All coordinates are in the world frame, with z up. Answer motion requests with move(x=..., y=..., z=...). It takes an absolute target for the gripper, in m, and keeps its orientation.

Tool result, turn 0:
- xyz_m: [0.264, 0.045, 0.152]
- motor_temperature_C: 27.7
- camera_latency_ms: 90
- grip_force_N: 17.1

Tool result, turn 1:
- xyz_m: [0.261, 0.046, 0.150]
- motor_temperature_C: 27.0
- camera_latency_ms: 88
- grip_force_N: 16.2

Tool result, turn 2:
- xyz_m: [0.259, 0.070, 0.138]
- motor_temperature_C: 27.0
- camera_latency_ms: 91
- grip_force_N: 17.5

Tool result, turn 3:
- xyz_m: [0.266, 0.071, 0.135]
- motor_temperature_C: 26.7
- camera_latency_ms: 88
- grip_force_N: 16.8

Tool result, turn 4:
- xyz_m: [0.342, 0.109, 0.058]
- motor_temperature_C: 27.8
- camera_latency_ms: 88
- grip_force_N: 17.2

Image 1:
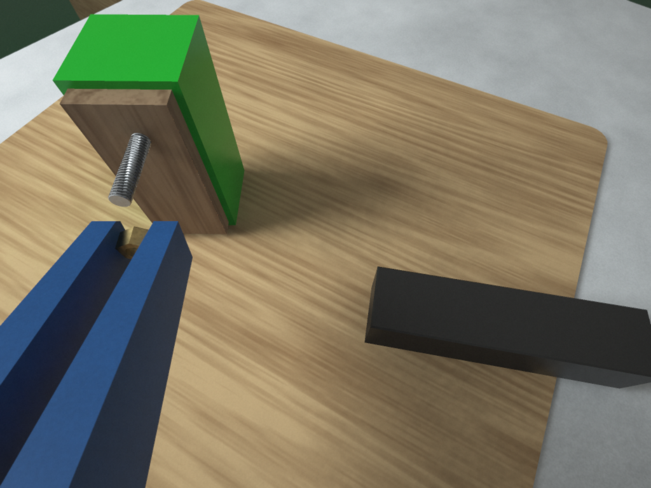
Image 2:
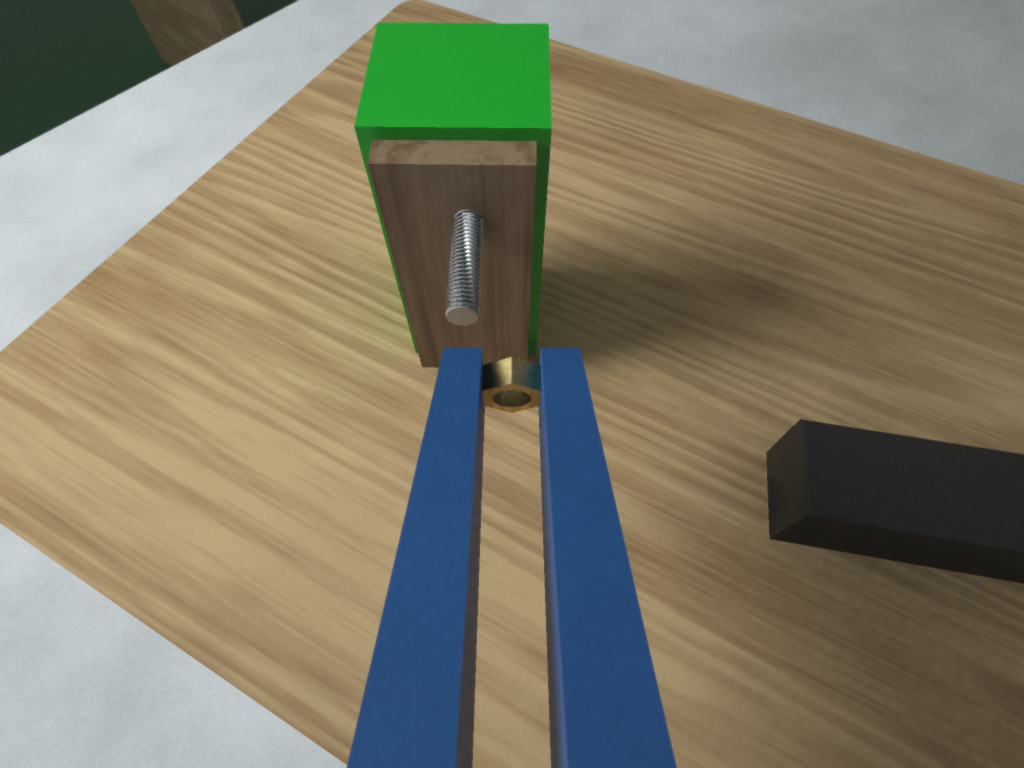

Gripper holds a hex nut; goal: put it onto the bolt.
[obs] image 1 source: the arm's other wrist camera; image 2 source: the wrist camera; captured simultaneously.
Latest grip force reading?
17.2 N
